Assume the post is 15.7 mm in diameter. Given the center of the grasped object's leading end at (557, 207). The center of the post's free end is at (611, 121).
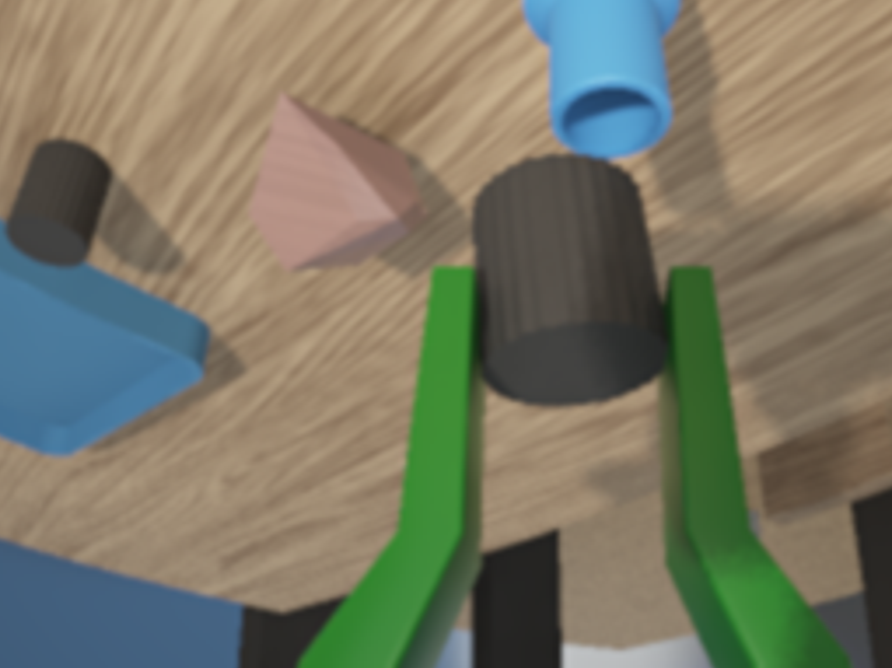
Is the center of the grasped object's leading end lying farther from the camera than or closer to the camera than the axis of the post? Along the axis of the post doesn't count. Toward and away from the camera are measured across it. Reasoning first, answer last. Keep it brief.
Leading end at (557, 207), post at (611, 121)
Gap along the axis ≈ 8.2 mm
Pushed straight on, it lands at (555, 159)
Its miss has a component of 34.8 px farther from the camera
Scale that way ≈ 4.94 px/mm
Offset = 34.8 / 4.94 = 7.0 mm
So: Farther
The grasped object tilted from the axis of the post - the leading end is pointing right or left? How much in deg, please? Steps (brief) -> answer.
Leading end at (557, 207)
20 mm back along its center line: (573, 344)
If it were straight, that would be at (560, 344)
The difference has a component of 13.4 px right
At about 8.52 px/mm, that's 13.4 / 8.52 = 1.6 mm
Its back end leans asin(1.6 / 20) = 5° that way, so its leading end points left
So: Left, 5 degrees
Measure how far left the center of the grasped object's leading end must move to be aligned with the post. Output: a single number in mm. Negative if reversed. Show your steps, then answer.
Leading end at (557, 207), post at (611, 121)
Gap along the axis ≈ 8.2 mm
Pushed straight on, it lands at (555, 159)
Its miss has a component of 57.0 px left
Scale that way ≈ 7.59 px/mm
Offset = 57.0 / 7.59 = 7.5 mm
So: -7.5
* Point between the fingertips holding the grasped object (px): (571, 307)
